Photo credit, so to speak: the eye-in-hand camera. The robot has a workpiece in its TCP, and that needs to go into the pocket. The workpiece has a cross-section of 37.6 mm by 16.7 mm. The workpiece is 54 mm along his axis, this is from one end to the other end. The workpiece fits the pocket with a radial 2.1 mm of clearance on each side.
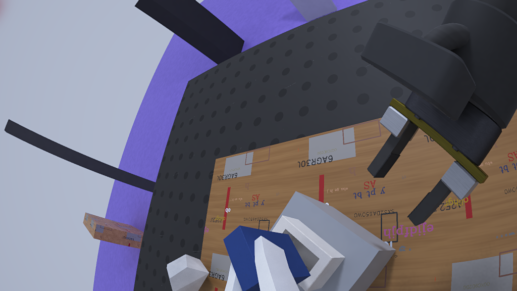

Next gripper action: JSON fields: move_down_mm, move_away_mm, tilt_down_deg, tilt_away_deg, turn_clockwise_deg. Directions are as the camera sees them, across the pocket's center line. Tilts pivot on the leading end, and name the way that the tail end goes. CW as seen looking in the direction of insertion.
{"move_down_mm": -5.8, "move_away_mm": 5.9, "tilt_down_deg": 0, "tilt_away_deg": 0, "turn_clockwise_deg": -18}
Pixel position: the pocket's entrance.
(294, 253)
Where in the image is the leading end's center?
(291, 260)
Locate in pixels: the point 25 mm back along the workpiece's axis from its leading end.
(271, 259)
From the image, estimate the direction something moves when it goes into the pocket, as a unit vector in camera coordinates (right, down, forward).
[0.64, 0.37, 0.67]
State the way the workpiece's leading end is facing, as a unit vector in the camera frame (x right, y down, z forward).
[0.64, 0.37, 0.67]
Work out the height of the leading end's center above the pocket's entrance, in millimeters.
13.7
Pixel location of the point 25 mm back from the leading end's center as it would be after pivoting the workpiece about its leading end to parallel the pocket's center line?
(271, 259)
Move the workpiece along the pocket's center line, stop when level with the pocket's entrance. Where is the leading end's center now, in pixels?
(300, 260)
